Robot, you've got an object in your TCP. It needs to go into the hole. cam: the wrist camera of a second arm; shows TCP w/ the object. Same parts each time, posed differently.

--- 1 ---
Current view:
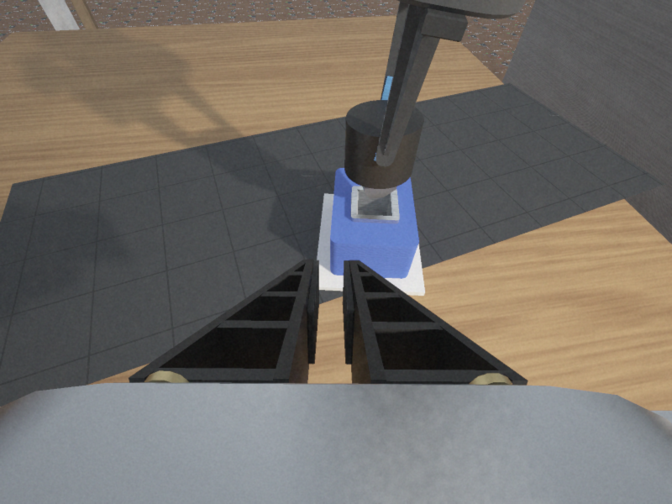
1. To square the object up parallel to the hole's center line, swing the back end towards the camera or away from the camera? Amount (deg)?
0 deg
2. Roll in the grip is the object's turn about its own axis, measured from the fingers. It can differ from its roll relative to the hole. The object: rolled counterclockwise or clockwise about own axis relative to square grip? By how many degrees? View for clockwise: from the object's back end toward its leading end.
15 deg counterclockwise
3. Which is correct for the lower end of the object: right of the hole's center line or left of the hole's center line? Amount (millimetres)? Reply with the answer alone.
0.8 mm left
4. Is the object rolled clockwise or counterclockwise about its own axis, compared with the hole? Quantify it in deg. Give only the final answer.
12 deg counterclockwise

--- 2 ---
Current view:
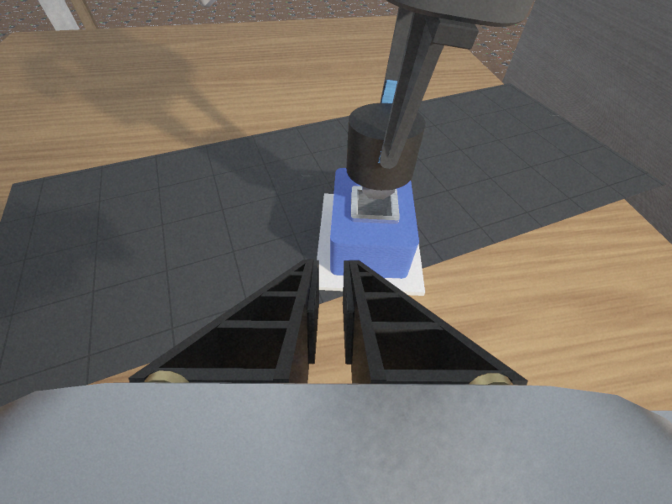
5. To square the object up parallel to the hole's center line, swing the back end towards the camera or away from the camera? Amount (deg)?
0 deg
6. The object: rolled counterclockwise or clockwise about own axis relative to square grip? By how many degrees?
0 deg
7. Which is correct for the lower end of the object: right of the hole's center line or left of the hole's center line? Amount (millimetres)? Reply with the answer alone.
0.0 mm
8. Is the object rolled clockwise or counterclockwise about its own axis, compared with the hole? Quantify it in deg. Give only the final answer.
0 deg

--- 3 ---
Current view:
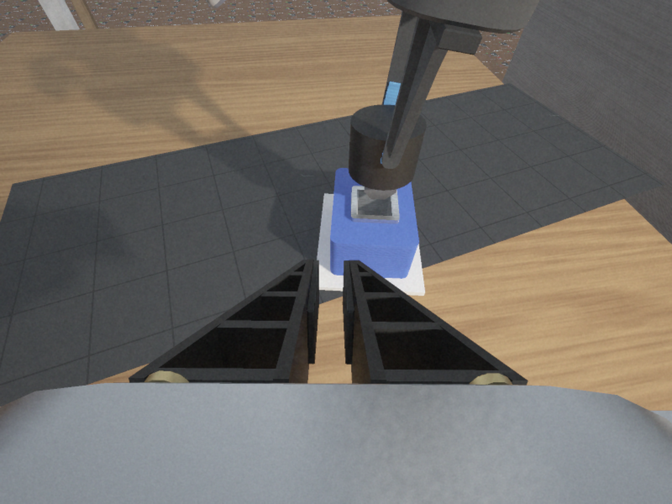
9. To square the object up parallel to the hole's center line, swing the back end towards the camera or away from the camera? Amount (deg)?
0 deg
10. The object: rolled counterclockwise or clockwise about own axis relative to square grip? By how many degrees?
0 deg
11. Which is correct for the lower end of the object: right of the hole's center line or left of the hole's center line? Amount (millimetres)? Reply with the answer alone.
1.3 mm right
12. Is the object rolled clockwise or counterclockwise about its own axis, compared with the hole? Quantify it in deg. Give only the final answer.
0 deg

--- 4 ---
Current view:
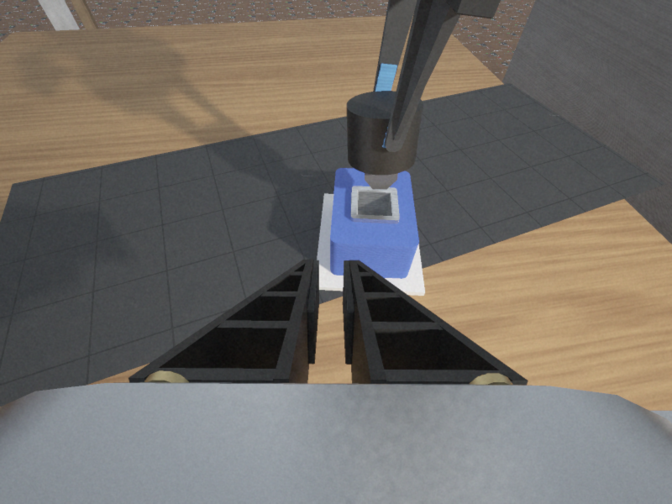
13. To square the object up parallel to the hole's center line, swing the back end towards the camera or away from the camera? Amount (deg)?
5 deg towards
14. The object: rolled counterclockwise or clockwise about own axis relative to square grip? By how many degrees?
9 deg clockwise
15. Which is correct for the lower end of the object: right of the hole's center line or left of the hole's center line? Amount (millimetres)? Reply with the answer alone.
1.7 mm right
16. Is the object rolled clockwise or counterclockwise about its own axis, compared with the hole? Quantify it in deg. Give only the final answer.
1 deg clockwise

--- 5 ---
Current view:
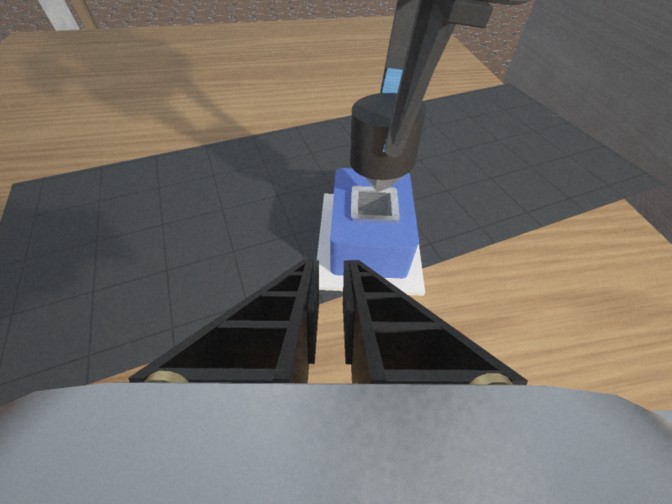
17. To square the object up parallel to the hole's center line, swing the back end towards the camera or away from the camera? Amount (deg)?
2 deg towards
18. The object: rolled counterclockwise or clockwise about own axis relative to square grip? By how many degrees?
27 deg counterclockwise
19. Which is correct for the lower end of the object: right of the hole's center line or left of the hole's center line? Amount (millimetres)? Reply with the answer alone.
1.5 mm right
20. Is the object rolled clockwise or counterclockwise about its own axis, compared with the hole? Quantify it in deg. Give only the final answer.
31 deg counterclockwise
